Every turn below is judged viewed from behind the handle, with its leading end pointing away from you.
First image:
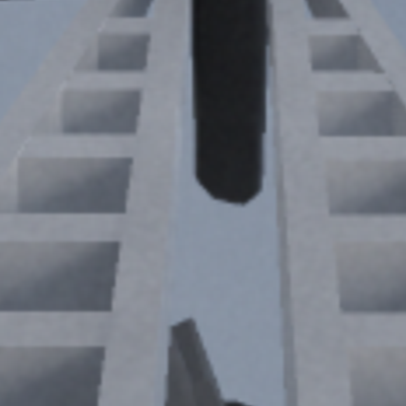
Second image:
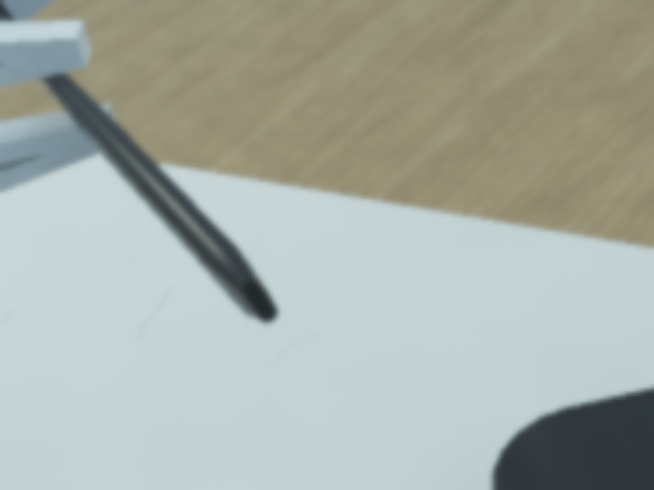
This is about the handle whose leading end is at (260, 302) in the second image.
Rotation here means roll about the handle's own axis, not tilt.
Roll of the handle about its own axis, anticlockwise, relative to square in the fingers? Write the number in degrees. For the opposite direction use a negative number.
-14
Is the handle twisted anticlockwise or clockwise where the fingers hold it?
Clockwise
